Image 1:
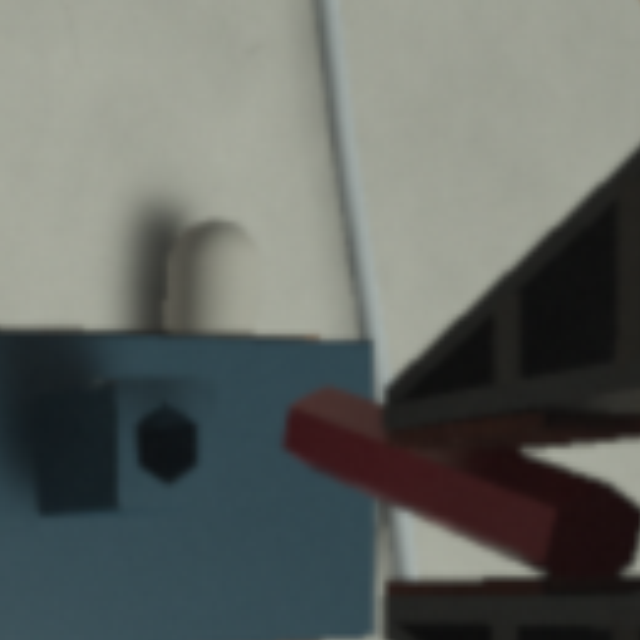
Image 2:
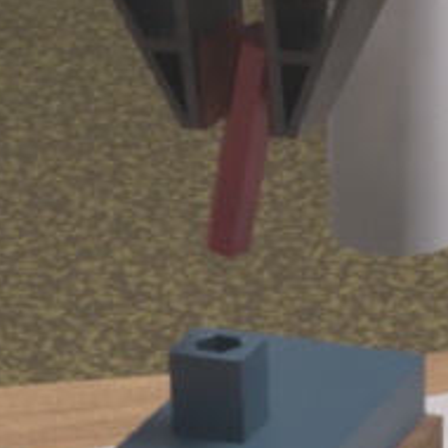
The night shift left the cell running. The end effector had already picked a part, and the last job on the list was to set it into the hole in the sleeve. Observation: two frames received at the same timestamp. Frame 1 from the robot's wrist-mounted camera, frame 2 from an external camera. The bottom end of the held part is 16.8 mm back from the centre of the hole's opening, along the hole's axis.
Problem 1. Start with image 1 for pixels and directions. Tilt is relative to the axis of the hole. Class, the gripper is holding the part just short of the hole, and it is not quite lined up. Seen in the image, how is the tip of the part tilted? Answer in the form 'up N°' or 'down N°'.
up 14°

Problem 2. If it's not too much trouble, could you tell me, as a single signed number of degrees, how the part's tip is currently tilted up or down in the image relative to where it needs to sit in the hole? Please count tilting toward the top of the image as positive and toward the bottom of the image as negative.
+14°

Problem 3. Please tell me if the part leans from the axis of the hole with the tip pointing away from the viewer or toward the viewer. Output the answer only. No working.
Away

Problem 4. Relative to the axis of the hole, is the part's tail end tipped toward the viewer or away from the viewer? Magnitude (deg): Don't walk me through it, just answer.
Toward, 17°

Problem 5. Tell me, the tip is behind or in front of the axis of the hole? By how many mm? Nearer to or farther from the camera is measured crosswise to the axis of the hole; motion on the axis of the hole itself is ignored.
Behind, 6 mm

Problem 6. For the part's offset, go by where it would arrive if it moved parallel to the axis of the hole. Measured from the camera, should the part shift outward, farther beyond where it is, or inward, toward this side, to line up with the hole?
Inward
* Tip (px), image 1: (319, 427)
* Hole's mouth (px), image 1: (167, 443)
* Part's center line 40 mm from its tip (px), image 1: (559, 523)
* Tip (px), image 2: (227, 242)
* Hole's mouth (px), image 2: (218, 343)
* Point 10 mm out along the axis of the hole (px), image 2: (216, 290)
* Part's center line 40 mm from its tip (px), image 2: (259, 57)
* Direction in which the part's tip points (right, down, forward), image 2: [-0.13, 0.71, 0.70]
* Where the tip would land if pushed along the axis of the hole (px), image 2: (230, 331)
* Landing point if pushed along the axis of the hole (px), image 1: (211, 443)

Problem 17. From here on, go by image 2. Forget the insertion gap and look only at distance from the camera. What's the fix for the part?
Move it toward the camera.

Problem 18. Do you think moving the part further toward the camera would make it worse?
No
